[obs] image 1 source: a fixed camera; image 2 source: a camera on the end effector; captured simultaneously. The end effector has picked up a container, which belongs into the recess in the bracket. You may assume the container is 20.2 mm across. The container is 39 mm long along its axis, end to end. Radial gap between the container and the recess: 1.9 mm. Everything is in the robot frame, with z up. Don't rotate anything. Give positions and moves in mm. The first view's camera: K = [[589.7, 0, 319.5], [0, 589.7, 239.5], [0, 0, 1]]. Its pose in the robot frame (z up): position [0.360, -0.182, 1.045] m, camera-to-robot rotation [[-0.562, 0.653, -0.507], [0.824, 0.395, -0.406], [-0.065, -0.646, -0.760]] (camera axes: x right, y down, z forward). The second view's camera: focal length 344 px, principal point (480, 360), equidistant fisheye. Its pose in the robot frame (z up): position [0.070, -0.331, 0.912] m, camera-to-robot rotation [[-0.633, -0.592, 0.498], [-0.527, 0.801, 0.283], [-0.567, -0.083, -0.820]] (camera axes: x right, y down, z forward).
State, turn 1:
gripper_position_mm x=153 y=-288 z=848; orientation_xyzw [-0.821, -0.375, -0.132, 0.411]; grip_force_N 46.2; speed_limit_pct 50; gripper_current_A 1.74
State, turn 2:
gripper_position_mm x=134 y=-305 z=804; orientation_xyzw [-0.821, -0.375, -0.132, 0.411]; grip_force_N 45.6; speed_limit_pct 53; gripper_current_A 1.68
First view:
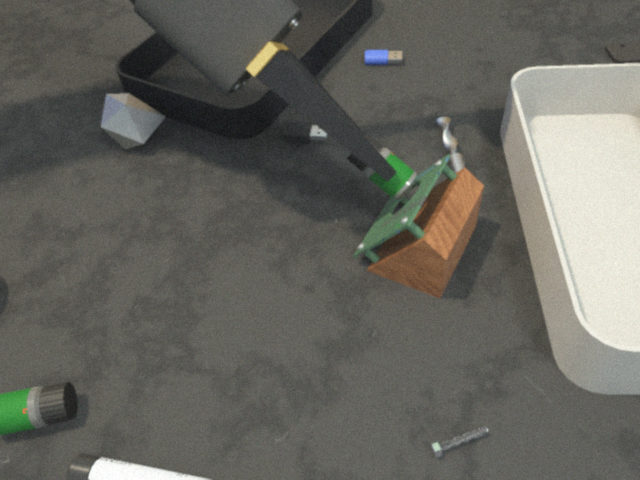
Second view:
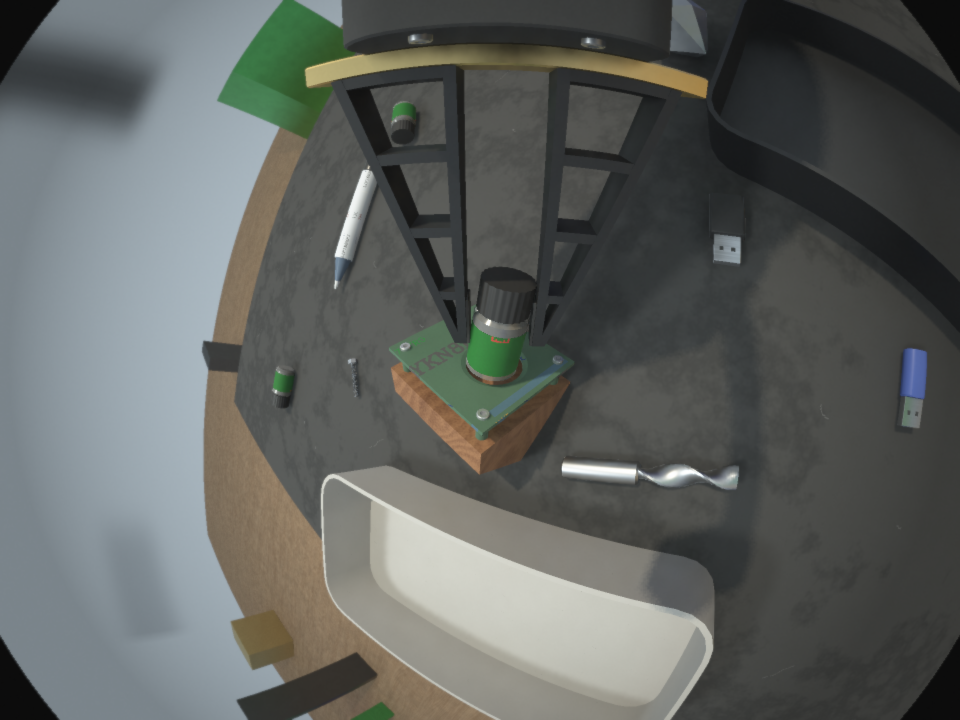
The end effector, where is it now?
x=134 y=-305 z=804
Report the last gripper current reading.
1.68 A
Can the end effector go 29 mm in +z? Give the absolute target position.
x=134 y=-305 z=833
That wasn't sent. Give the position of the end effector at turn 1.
x=153 y=-288 z=848
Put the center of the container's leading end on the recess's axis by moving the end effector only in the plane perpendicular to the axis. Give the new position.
x=137 y=-308 z=800
